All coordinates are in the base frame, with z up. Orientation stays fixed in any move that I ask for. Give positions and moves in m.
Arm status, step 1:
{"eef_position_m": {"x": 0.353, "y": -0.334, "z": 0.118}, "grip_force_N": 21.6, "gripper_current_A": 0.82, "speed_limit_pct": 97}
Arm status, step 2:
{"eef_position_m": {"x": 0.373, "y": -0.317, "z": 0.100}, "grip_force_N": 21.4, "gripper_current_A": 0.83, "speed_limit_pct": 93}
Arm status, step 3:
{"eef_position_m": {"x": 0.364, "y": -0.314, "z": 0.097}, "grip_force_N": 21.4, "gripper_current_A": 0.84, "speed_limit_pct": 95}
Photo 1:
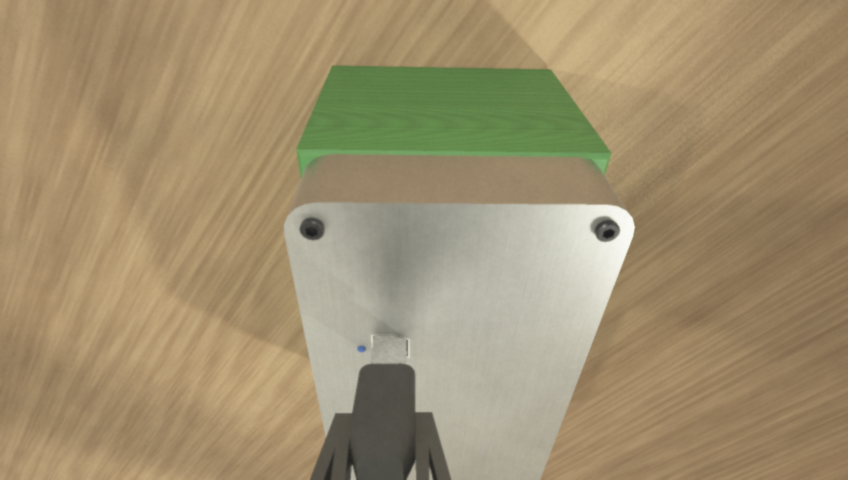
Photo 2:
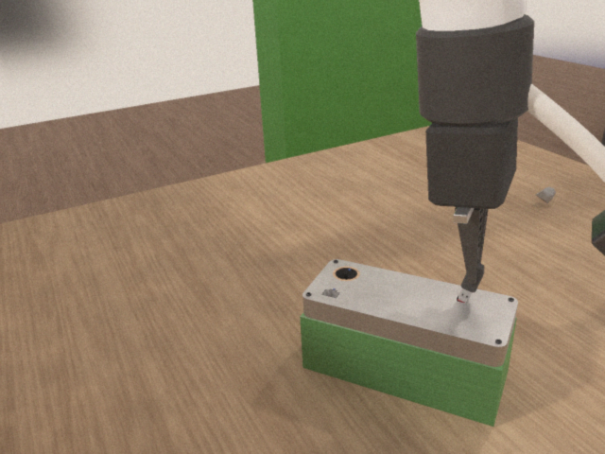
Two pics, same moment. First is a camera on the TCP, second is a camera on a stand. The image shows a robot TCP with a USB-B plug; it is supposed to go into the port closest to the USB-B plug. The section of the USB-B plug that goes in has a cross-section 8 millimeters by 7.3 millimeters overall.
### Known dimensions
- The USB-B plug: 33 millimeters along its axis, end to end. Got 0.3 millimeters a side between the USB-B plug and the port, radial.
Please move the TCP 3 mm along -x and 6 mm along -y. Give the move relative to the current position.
{"x": -0.003, "y": -0.006, "z": 0.000}
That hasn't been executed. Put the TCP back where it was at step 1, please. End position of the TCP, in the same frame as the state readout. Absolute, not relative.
{"x": 0.353, "y": -0.334, "z": 0.118}
